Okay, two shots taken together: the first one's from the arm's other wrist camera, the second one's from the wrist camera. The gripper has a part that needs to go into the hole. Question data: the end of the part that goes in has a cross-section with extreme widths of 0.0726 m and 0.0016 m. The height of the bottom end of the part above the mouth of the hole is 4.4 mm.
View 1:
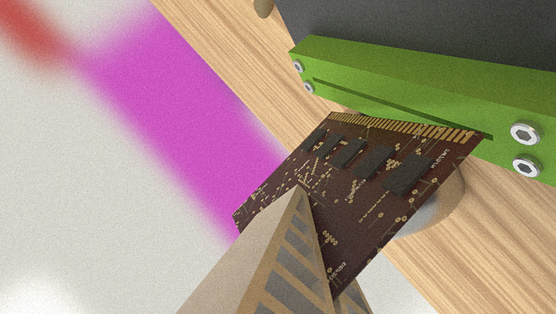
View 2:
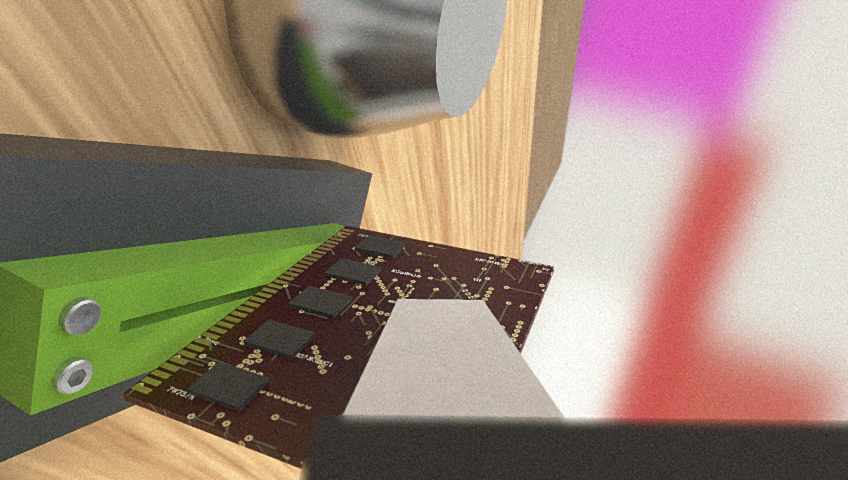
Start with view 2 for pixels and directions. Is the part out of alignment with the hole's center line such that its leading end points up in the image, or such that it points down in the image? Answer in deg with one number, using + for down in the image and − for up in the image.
+7
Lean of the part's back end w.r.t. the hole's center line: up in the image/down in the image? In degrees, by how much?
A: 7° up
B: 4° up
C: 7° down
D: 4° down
A
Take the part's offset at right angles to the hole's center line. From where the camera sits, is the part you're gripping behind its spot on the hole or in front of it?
In front
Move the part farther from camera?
Yes
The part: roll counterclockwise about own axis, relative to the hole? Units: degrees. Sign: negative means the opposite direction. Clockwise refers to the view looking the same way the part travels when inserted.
+18
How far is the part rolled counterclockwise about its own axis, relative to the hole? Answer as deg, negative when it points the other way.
+18
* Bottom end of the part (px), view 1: (384, 119)
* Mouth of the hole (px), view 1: (379, 100)
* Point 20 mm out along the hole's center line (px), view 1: (334, 141)
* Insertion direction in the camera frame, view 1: [0.74, -0.65, 0.17]
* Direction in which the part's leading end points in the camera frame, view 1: [0.69, -0.72, 0.07]
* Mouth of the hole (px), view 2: (261, 289)
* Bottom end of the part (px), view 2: (262, 290)
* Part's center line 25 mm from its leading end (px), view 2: (361, 316)
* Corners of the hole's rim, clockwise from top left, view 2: (125, 320), (342, 264), (341, 271), (124, 331)
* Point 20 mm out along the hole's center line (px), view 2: (331, 319)
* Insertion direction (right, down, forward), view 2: [-0.89, -0.31, 0.35]
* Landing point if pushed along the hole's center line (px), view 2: (247, 284)
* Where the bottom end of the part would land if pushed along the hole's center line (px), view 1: (394, 110)
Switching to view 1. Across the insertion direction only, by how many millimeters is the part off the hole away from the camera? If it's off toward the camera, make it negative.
-2.4 mm
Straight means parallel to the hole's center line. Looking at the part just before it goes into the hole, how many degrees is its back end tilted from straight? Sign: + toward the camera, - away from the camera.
-6°
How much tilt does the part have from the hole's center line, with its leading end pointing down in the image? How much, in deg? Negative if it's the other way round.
-4
